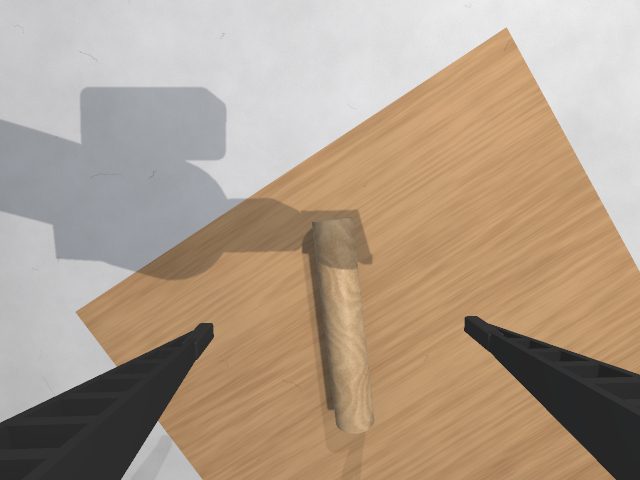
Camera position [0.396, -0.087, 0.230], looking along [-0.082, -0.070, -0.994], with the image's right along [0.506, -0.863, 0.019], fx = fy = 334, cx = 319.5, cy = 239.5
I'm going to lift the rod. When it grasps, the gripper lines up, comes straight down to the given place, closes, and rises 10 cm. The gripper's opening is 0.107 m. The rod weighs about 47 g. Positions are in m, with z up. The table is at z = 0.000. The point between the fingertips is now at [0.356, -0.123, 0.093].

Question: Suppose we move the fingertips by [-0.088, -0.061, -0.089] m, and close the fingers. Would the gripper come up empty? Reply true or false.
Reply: true
